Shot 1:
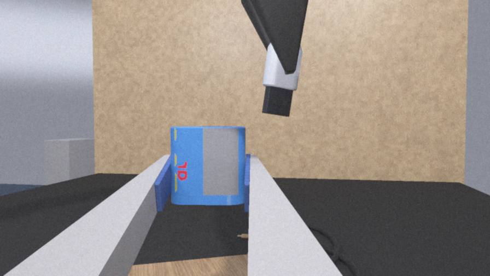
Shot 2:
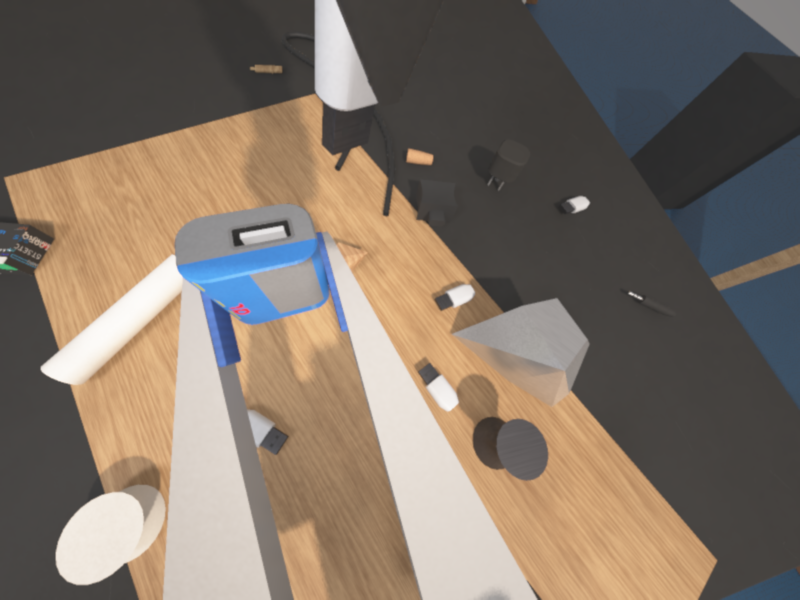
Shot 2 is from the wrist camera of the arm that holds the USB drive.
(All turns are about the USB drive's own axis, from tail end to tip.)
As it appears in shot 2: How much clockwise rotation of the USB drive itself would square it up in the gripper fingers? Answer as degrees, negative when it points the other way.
24.3
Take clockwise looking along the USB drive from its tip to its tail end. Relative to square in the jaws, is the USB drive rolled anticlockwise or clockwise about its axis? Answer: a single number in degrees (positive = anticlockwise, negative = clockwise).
-24.3
